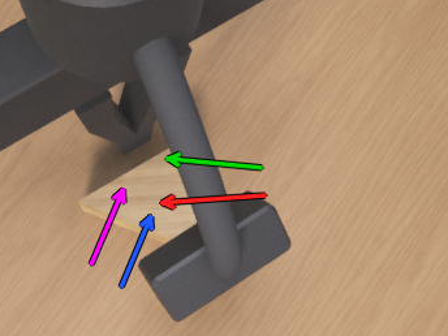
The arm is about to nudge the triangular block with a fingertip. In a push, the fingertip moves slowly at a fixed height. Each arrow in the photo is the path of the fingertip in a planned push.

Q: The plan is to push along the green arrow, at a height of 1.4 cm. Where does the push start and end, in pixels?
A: From (260, 167) to (168, 158)

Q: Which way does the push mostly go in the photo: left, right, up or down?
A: left

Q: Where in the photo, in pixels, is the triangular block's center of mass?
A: (156, 200)

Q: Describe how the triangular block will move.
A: It slides, and turns counterclockwise by about 35° (seen from above).
